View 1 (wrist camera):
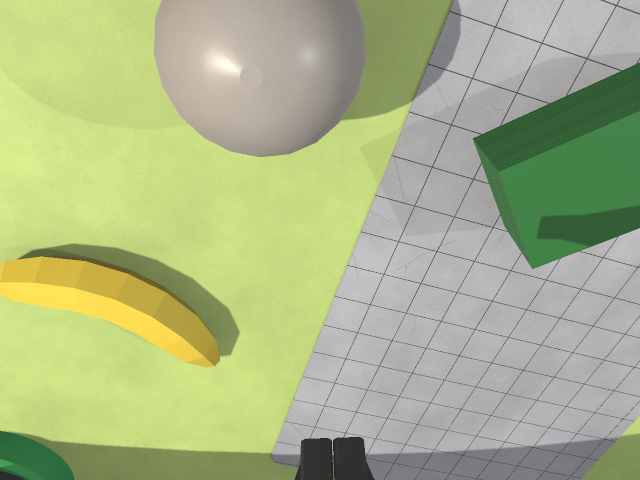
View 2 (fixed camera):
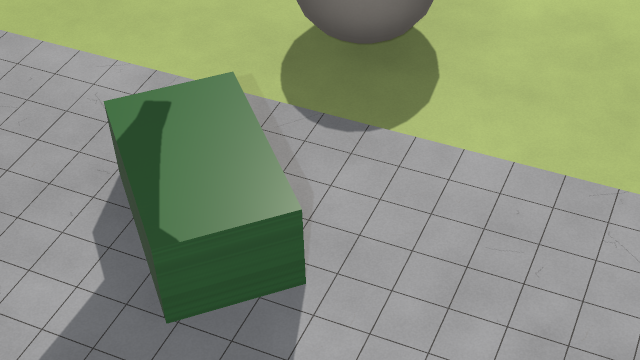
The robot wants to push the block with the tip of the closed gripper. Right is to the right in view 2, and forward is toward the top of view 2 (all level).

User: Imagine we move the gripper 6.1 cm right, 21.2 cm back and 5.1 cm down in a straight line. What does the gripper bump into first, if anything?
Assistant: Nothing
